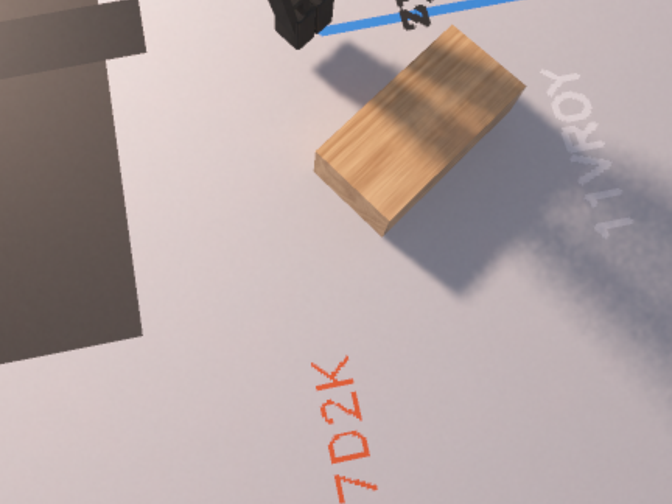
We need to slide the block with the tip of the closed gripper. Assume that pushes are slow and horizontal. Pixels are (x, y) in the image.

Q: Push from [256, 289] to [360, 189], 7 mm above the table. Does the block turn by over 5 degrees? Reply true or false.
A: false
